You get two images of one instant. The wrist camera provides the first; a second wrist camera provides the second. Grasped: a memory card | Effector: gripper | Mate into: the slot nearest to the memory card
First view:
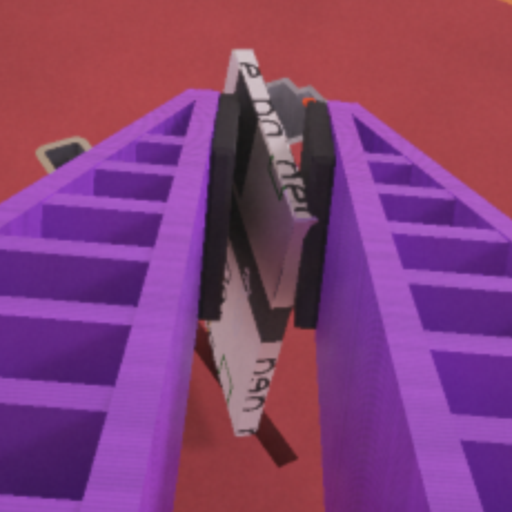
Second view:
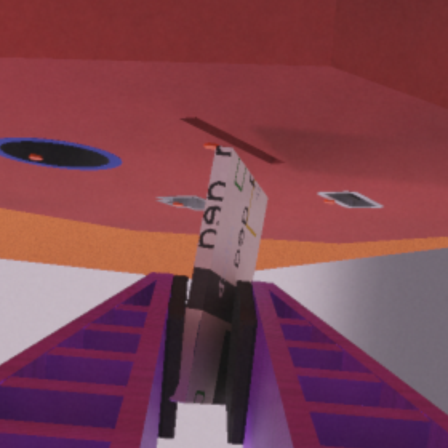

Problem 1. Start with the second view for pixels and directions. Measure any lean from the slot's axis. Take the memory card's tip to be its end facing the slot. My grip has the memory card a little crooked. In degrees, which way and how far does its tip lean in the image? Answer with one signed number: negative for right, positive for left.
-5°

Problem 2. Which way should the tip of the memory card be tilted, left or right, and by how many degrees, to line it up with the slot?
Left, 5 degrees

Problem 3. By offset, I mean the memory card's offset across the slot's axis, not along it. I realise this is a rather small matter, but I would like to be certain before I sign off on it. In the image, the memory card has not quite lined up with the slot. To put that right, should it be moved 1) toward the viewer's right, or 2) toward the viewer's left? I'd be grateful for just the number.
2

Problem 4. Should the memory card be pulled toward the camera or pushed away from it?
pulled

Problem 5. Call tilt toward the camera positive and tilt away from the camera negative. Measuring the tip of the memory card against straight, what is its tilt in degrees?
-3°

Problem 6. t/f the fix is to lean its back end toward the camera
false
